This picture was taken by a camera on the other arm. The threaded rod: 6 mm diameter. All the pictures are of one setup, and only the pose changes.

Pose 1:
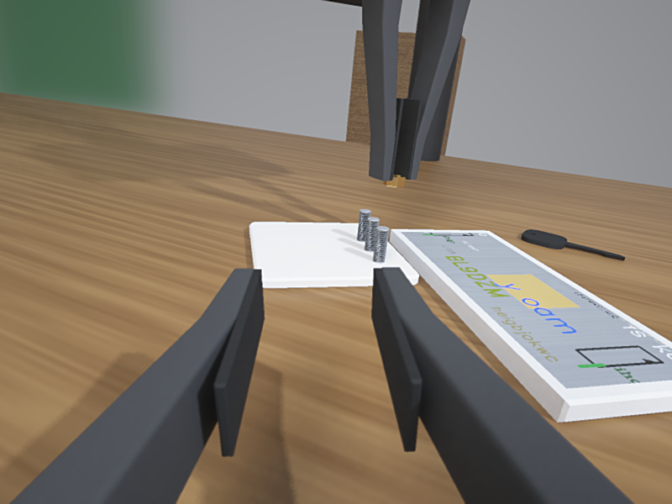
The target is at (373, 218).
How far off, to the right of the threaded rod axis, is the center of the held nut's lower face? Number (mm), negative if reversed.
7.4

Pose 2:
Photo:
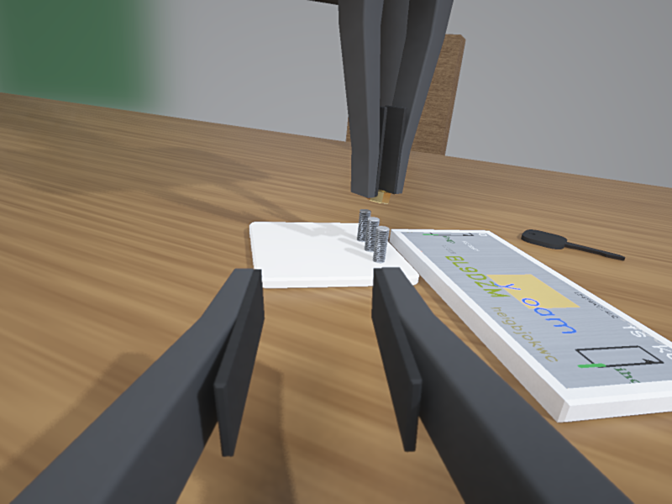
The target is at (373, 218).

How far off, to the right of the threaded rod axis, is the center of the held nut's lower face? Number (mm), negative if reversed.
0.5

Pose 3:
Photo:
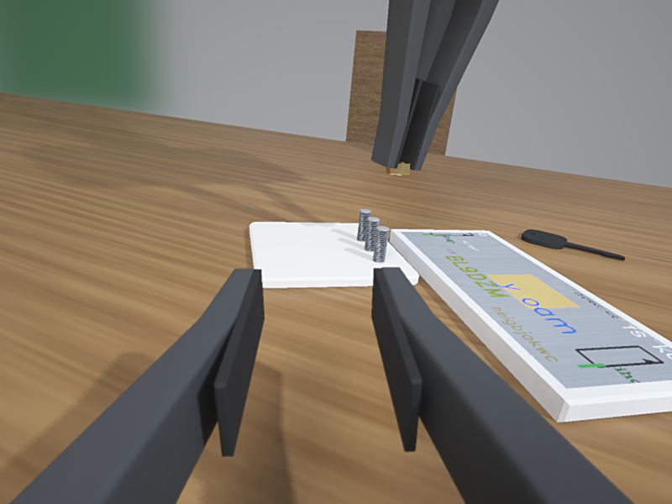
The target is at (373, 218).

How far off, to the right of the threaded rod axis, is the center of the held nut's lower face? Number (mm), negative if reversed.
8.2

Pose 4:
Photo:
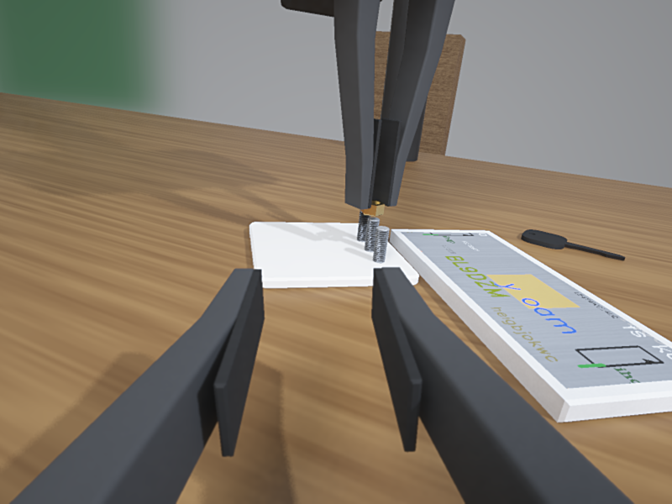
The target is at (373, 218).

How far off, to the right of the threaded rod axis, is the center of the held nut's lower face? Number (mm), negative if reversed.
-1.3

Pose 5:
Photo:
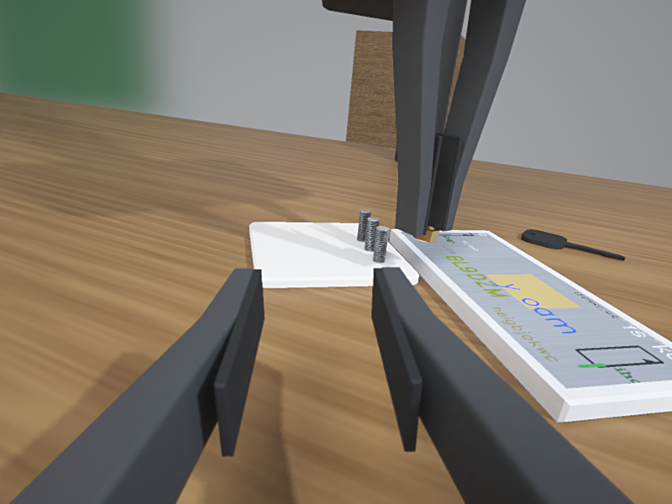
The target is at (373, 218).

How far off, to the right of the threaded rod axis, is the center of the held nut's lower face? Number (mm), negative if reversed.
23.1

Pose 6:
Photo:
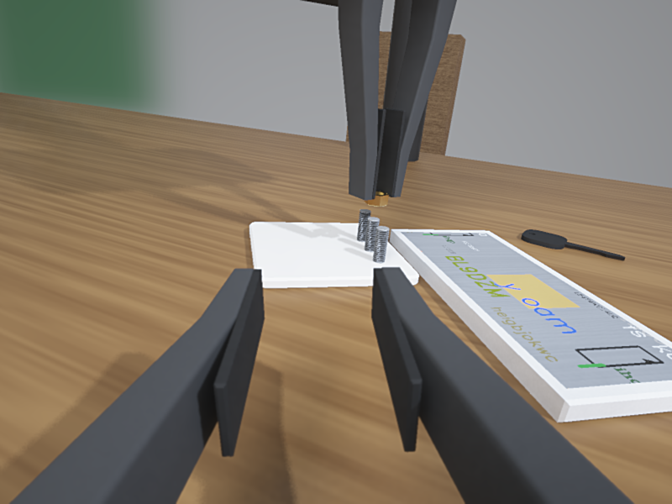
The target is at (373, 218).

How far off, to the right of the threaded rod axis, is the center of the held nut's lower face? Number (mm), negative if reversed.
0.0

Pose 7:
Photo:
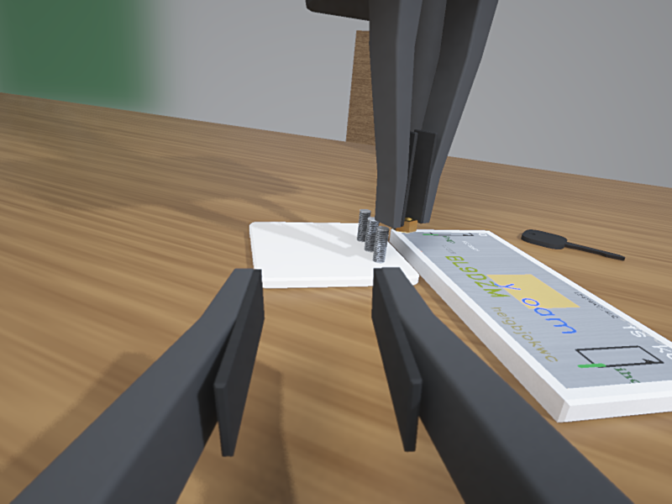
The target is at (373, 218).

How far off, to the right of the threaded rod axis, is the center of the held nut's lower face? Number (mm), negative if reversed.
14.2

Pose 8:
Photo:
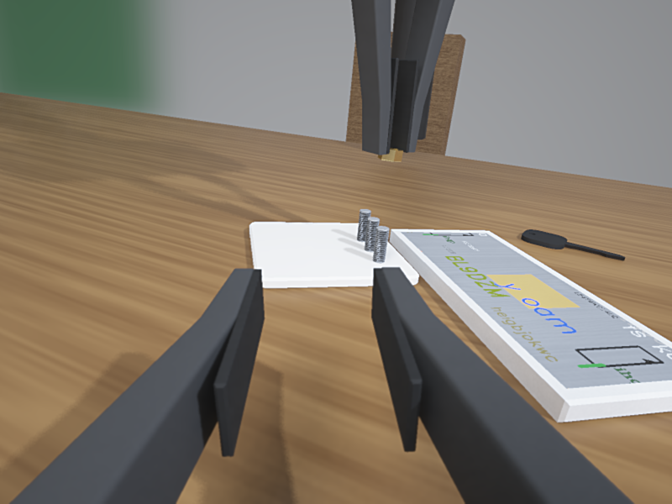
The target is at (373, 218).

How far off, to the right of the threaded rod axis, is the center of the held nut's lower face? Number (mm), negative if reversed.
3.6
